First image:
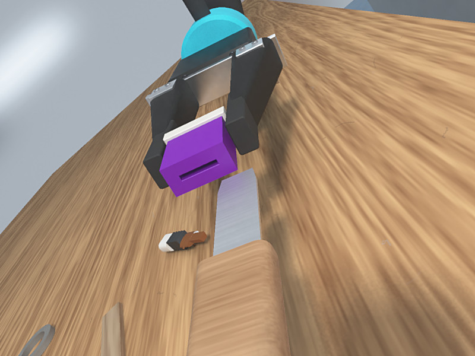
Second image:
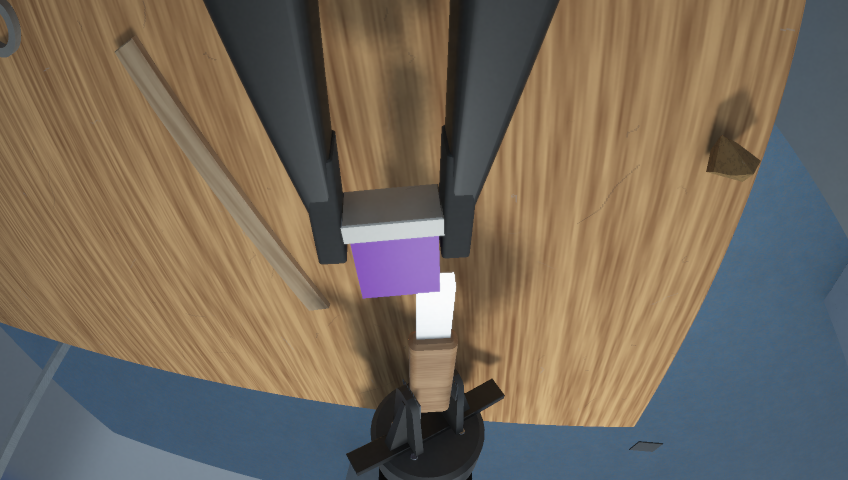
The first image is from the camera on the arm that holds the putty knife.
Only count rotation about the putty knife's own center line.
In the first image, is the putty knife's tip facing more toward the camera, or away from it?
Away

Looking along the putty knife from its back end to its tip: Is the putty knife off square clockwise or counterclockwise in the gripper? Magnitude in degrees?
Counterclockwise, 26°

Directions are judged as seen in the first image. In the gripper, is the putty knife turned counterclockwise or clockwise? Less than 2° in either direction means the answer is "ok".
Counterclockwise

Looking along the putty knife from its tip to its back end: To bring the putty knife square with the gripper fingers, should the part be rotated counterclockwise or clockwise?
Counterclockwise

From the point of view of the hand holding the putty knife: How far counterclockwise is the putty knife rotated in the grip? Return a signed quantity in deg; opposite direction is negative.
+26
